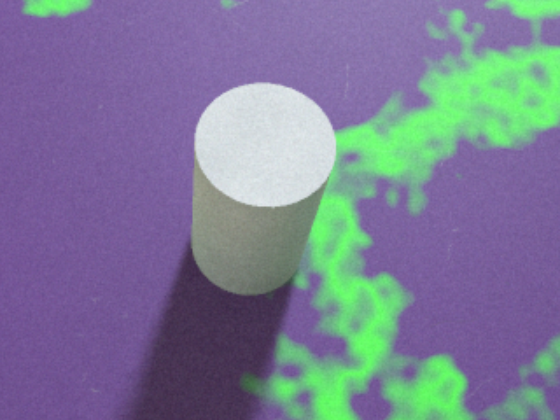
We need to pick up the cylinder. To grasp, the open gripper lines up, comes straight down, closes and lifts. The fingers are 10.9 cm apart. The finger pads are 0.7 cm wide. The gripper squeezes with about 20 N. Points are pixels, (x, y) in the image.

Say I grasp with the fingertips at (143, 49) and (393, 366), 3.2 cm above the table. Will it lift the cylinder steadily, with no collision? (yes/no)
yes
